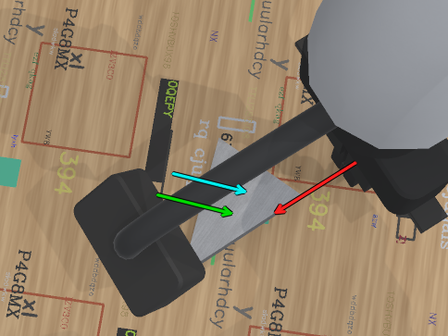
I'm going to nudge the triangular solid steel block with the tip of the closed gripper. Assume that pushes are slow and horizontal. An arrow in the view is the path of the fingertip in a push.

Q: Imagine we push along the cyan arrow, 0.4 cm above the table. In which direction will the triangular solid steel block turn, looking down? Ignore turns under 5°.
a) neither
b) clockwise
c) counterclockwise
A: b
